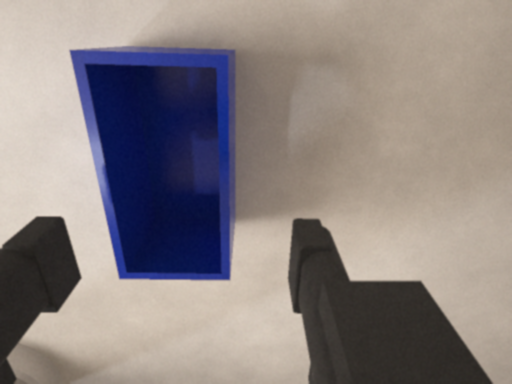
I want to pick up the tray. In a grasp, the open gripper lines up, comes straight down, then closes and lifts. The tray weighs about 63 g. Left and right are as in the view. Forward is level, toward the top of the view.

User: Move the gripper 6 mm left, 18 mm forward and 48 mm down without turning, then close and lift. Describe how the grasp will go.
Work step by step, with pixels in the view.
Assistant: Open fingertips: (104, 152) and (266, 154)
Their height above the table: 31 mm
Way in: clear.
The fingers overlap it by 21 mm from their tips.
Width at the pads: 51 mm
Once gripped, the pads press on it head-on.
Weight: about 63 g
Center of mass: (179, 159), 7 mm horizontally from the middle of where it's gripped
The pads can hold that.
Answer: It's held firmly, and lifts cleanly.
